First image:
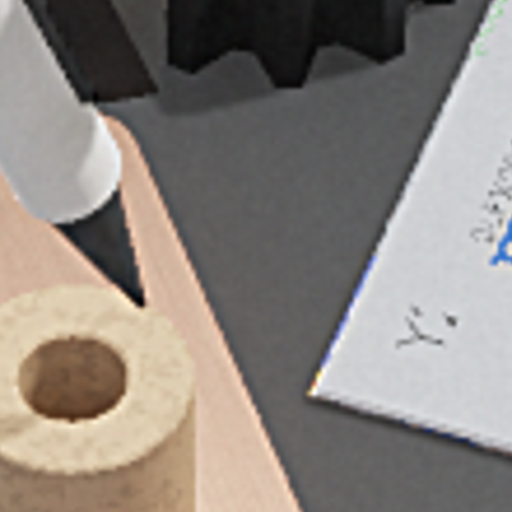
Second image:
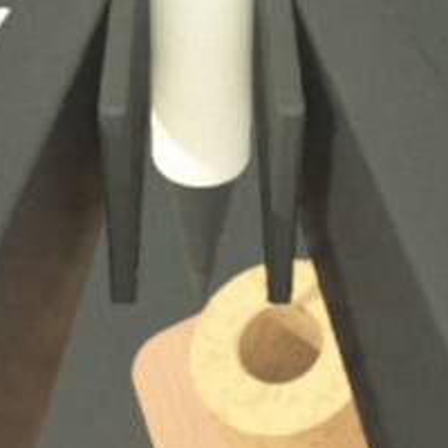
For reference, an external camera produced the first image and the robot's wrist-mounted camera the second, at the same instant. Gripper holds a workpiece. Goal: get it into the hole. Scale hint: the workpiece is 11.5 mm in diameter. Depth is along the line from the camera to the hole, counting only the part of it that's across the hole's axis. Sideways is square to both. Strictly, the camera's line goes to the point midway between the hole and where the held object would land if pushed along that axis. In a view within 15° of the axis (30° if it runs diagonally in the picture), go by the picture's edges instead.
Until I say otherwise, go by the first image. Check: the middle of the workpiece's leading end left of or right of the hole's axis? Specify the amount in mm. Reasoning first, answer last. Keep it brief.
Leading end at x=141, y=304, hole at x=72, y=376
Gap along the axis ≈ 12.5 mm
Pushed straight in, it lands at x=142, y=378
Its miss has a component of 69.8 px right
Scale that way ≈ 9.26 px/mm
Offset = 69.8 / 9.26 = 7.5 mm
=> right, 7.5 mm

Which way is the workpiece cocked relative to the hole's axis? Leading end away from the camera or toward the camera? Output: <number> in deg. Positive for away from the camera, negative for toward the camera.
+7

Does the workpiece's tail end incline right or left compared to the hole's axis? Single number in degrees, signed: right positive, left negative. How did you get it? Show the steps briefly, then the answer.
Leading end at x=141, y=304
30 mm back along its center line: x=54, y=152
If it were straight, that would be at x=139, y=114
The difference has a component of 84.9 px left
At about 9.82 px/mm, that's 84.9 / 9.82 = 8.6 mm
Its tail end leans asin(8.6 / 30) = 17° that way, so its leading end points right
=> -17
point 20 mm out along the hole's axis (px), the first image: x=69, y=255
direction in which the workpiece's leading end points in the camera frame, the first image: [0.33, 0.50, 0.80]
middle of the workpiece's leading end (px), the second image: x=201, y=298
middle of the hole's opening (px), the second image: x=279, y=340
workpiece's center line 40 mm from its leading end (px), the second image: x=201, y=58
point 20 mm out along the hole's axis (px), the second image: x=241, y=258
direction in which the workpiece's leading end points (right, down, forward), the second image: [0.00, 0.85, 0.53]
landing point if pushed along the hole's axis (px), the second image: x=227, y=347
